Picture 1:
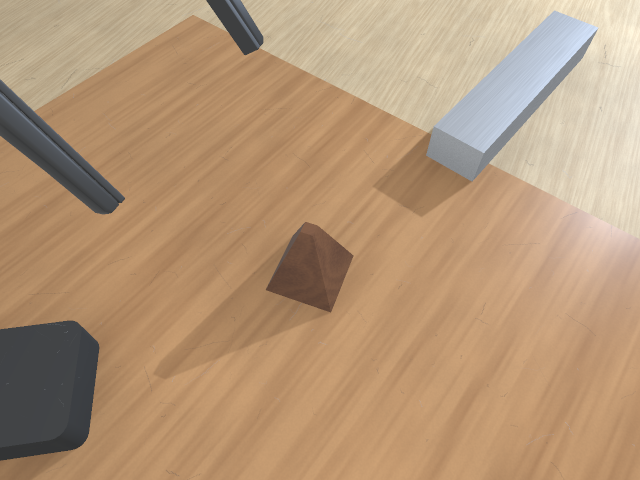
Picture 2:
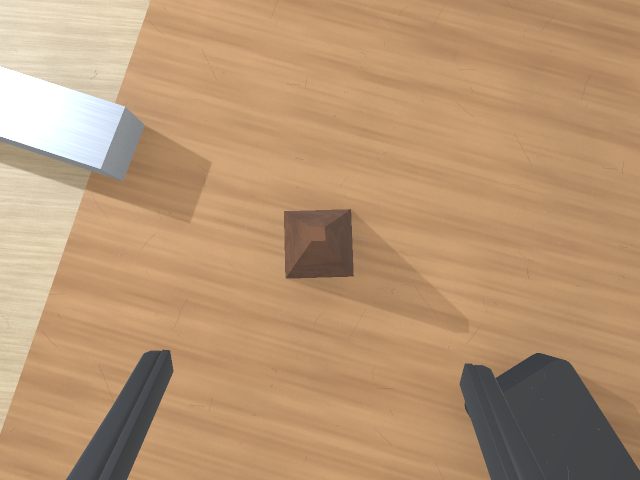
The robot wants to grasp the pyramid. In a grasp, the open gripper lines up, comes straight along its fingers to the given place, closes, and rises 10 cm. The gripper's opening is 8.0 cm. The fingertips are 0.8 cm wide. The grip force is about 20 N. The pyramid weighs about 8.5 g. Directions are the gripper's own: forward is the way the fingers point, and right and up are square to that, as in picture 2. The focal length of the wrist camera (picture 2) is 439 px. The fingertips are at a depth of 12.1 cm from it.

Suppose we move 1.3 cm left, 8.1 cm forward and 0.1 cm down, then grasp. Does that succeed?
Yes

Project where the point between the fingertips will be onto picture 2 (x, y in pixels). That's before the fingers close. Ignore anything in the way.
(293, 233)

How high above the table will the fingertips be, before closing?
1.2 cm
